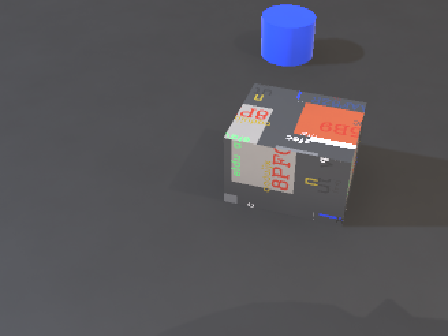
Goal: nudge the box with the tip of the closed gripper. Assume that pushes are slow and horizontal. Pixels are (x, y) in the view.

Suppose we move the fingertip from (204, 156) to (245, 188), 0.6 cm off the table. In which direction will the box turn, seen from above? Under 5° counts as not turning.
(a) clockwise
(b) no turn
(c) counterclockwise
c
